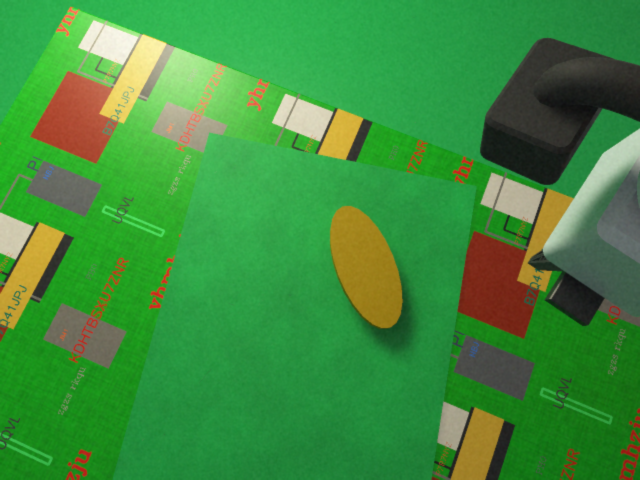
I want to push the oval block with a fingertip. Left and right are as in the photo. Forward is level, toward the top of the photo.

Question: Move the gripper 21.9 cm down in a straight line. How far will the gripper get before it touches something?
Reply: About 19.4 cm
